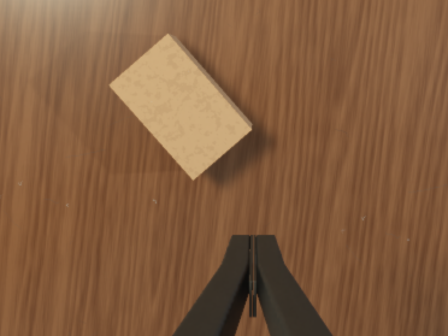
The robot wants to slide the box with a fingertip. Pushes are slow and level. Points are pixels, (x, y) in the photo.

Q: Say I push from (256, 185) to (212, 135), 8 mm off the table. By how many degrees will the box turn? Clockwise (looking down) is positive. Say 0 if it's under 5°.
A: 0
